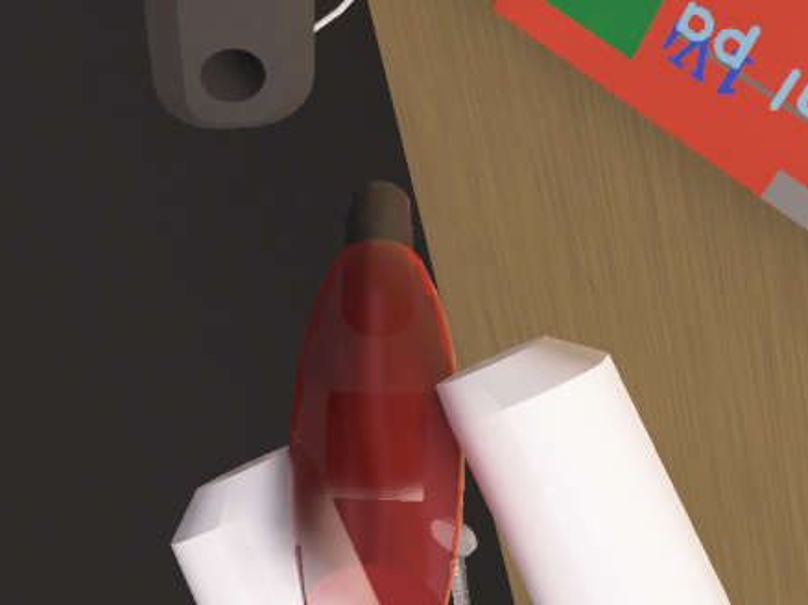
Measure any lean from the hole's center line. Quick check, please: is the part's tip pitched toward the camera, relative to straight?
No
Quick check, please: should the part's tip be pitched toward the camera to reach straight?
Yes
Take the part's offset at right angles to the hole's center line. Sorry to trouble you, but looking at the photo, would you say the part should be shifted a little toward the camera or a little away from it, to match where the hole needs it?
toward
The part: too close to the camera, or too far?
Too far
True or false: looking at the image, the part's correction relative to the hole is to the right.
False
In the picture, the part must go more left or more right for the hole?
More left
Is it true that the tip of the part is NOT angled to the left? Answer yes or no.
yes
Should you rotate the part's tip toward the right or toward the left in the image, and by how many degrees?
Toward the left, 6°
